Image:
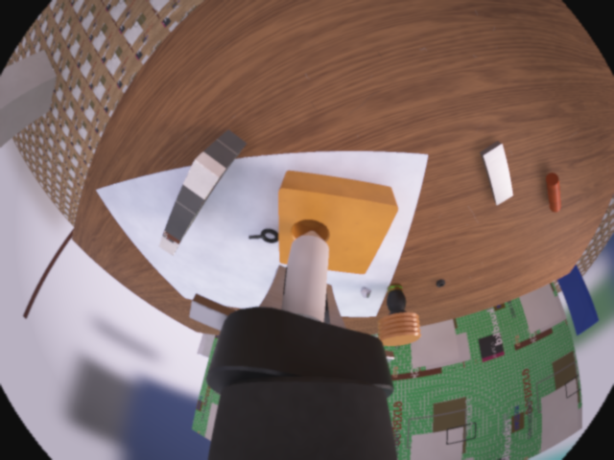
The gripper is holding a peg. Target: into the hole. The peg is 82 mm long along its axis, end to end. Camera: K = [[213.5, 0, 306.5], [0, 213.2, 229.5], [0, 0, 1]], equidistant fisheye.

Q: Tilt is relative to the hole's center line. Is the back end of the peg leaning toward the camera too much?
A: Yes
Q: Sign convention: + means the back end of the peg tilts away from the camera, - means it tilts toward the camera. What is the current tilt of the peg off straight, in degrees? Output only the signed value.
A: -4
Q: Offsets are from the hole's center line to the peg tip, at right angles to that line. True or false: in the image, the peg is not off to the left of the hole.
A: True
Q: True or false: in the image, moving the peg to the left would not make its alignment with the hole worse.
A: True
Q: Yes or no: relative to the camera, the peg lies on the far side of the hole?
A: No
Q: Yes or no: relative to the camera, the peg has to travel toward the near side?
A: No
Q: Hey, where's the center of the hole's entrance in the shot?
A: (310, 233)
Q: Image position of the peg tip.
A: (312, 233)
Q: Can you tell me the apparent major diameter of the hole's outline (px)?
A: 37 px
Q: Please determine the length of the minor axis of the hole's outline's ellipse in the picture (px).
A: 25 px
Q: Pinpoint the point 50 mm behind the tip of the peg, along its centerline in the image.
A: (305, 282)
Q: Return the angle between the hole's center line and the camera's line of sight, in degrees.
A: 47°
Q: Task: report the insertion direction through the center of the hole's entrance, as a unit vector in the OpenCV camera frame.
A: [0.11, -0.71, 0.69]
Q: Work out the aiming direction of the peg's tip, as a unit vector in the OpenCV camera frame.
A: [0.11, -0.66, 0.74]
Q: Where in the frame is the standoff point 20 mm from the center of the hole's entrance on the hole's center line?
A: (307, 251)
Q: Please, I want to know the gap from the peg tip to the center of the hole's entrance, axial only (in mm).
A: 3.0 mm
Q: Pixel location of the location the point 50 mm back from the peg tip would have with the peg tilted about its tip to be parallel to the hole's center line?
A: (305, 284)
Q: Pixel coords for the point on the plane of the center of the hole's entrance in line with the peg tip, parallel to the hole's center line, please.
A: (312, 231)
